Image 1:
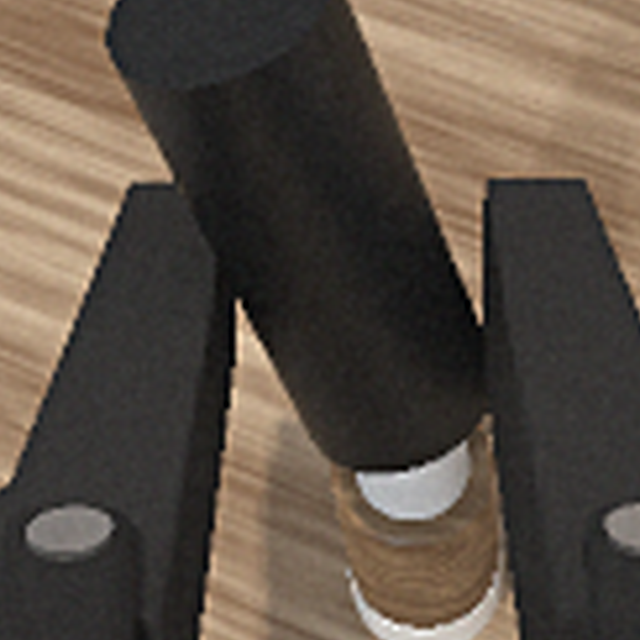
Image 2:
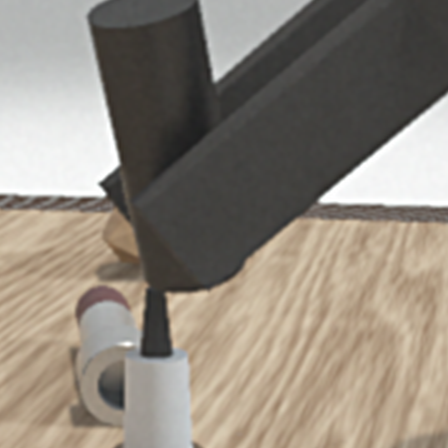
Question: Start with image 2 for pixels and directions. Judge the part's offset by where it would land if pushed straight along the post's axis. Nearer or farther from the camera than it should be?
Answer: farther
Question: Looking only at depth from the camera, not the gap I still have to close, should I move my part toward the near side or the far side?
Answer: Toward the near side.
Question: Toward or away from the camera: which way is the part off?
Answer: Away from the camera
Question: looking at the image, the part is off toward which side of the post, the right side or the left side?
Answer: the right side
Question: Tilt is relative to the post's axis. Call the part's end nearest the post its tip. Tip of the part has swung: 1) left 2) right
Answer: 2
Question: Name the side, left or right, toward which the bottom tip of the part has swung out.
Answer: right
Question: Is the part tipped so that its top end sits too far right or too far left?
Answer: left
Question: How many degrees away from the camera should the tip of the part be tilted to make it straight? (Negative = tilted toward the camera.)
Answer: -15.7°
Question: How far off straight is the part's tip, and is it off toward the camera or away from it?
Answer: 15.7°, away from the camera
